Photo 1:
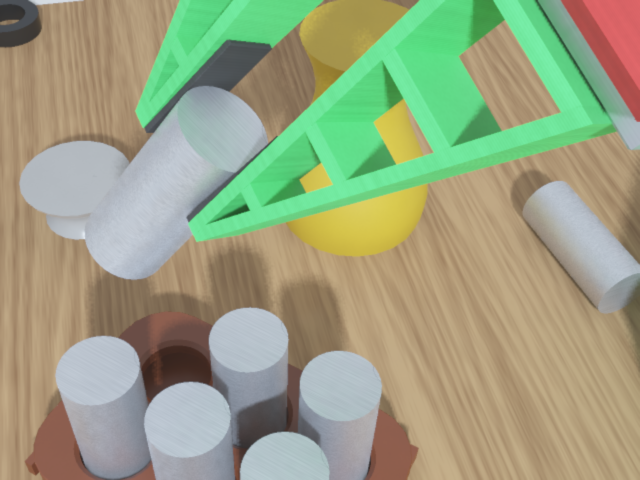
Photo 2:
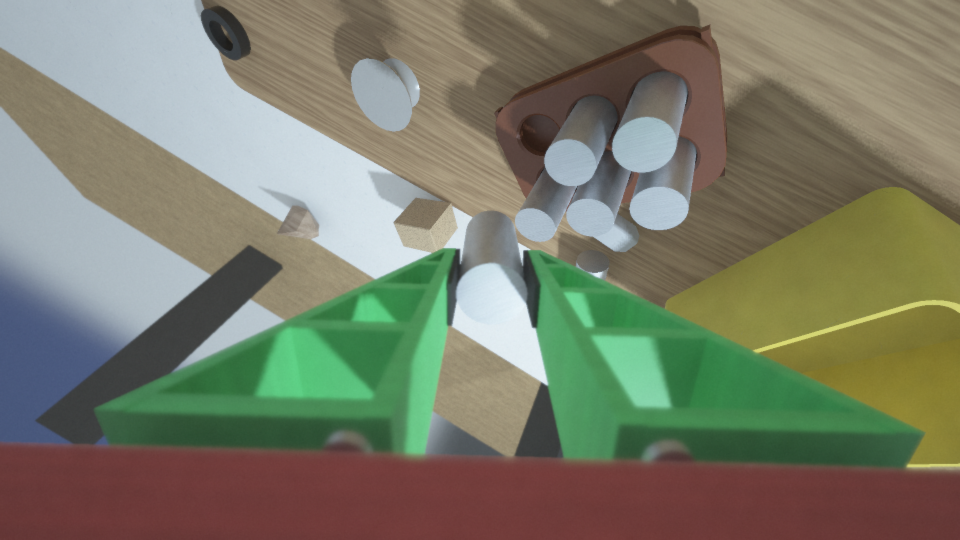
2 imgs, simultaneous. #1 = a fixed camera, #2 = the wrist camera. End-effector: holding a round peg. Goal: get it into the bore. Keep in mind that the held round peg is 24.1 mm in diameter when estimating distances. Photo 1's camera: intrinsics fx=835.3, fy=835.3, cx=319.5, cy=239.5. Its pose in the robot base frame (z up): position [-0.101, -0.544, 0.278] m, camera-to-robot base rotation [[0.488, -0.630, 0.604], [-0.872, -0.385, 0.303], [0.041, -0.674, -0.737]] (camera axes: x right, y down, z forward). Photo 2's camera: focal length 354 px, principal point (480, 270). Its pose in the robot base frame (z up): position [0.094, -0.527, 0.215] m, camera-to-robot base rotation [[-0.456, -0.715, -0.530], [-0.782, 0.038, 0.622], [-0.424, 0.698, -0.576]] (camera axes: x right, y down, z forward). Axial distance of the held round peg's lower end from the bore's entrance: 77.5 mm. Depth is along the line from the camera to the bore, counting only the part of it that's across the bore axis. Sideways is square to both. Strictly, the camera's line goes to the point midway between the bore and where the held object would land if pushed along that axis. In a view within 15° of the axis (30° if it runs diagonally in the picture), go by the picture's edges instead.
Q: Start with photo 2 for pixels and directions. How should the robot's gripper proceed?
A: Tilt the round peg's tail end 11 degrees left and 31 degrees away from the camera, pivoting on its tip. Move the round peg 6.8 mm left and 7.1 mm toward the camera. Then push it straight in.
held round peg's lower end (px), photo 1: (126, 240)
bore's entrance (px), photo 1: (175, 372)
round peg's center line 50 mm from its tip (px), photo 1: (211, 143)
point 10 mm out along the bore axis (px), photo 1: (172, 356)
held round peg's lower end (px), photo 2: (490, 234)
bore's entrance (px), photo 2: (539, 137)
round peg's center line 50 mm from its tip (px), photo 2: (491, 286)
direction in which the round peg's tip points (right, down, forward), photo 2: [0.02, -0.46, 0.89]
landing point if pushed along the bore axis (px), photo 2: (542, 152)
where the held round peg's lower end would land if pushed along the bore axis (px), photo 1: (155, 390)
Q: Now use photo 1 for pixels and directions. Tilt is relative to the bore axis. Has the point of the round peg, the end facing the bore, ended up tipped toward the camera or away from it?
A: Away from it
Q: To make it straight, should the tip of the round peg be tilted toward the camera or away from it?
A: The tip should be tilted 17° toward the camera.
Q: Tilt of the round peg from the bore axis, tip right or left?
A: left
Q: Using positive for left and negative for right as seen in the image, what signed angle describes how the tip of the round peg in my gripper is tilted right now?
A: 29°
